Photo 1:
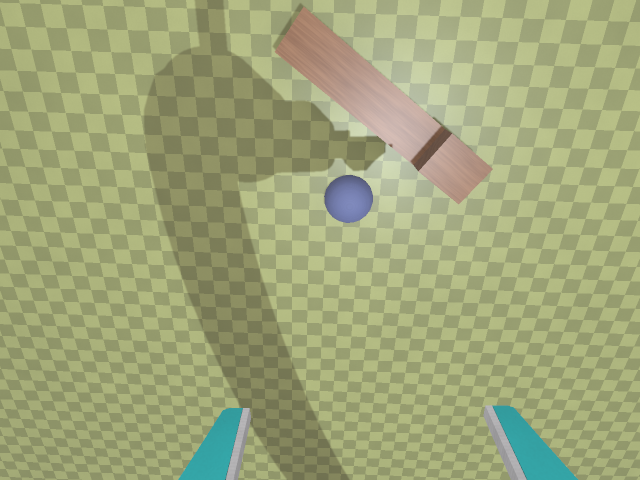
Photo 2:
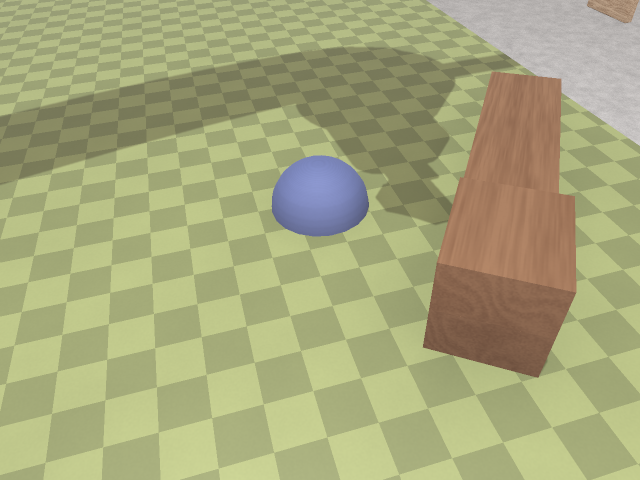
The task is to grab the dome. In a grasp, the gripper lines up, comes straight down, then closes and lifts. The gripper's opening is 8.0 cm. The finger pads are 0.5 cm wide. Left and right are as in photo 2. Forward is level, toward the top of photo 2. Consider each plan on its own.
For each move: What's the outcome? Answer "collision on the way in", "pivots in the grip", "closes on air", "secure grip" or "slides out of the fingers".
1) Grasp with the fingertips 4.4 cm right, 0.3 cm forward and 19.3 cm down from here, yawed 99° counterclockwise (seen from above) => collision on the way in
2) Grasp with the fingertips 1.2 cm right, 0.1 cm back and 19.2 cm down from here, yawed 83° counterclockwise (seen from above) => slides out of the fingers
